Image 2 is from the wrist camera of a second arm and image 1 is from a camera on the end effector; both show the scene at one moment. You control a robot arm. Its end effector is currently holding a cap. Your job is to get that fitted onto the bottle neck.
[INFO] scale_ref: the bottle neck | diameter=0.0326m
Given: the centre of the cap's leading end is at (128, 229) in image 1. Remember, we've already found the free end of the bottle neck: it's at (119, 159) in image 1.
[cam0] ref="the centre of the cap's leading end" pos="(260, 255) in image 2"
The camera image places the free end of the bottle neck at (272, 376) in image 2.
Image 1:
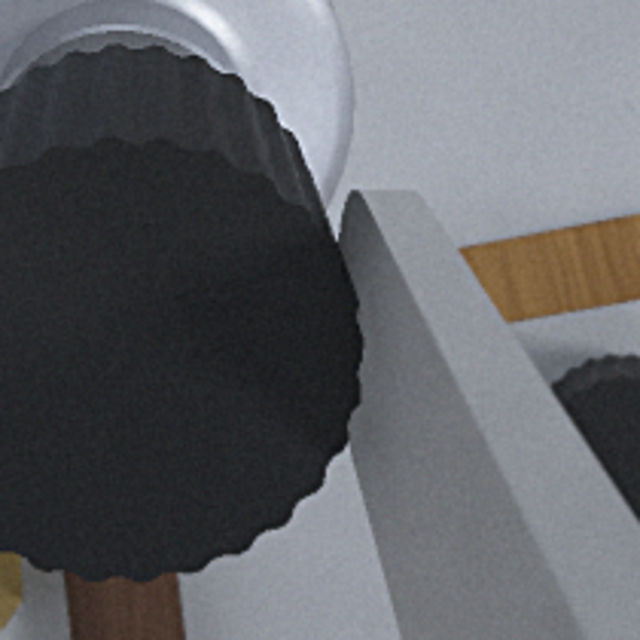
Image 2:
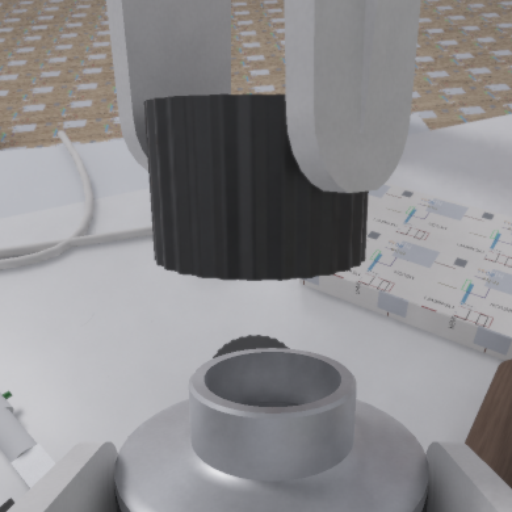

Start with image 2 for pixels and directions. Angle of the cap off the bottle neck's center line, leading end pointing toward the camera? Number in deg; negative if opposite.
-1
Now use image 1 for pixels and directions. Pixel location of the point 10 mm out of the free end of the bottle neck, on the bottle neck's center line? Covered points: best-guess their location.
(119, 193)
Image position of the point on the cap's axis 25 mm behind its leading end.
(127, 361)
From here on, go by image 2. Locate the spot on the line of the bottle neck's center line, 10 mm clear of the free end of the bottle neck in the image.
(273, 327)
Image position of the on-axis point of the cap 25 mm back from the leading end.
(259, 109)
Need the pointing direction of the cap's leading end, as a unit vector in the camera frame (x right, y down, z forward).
[0.00, 0.96, 0.29]
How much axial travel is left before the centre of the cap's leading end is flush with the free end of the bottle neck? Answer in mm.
24.1 mm
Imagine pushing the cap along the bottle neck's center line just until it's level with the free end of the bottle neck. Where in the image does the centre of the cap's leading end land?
(260, 378)
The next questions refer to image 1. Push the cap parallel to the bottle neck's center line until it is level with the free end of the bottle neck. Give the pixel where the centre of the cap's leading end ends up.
(127, 140)
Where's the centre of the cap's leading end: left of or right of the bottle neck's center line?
Right
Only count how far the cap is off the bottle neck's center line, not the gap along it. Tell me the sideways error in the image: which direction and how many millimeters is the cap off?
Right, 0.9 mm
